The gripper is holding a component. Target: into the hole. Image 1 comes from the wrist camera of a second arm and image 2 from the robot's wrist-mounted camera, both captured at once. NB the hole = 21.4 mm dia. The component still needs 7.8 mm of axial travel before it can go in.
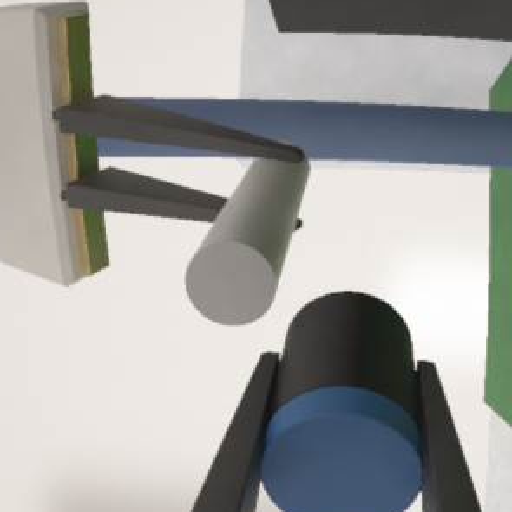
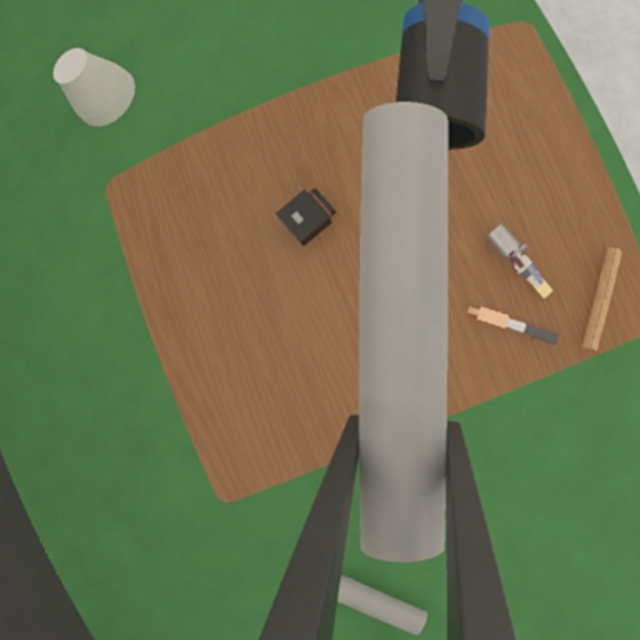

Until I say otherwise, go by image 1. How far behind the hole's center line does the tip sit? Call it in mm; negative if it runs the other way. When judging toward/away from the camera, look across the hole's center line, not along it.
-4.4
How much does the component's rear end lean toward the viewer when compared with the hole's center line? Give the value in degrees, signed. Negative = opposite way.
-4
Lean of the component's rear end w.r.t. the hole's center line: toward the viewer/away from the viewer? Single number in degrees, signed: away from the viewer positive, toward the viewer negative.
+4
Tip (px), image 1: [230, 284]
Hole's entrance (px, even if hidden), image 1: [348, 346]
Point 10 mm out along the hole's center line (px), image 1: [350, 322]
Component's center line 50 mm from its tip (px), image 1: [260, 215]
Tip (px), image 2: [405, 119]
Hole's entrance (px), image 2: [439, 134]
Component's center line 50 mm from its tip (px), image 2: [403, 318]
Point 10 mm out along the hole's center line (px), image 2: [437, 164]
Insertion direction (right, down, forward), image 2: [0.07, -0.99, -0.09]
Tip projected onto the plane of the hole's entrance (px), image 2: [407, 92]
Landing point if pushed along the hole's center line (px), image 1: [223, 301]
